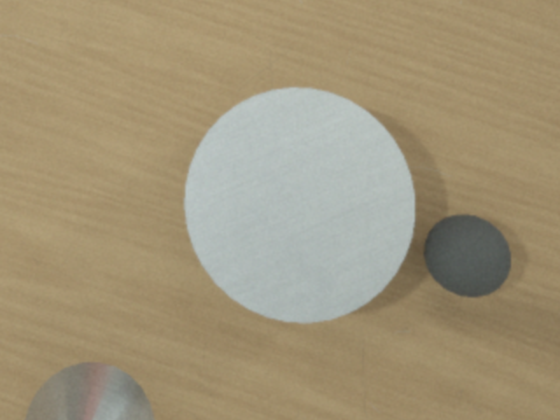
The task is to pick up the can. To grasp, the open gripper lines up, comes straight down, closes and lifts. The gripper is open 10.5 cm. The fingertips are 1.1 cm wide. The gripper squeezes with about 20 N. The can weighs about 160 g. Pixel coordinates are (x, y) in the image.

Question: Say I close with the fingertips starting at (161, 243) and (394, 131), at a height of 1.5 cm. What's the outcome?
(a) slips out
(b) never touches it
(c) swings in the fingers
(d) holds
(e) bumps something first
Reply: d
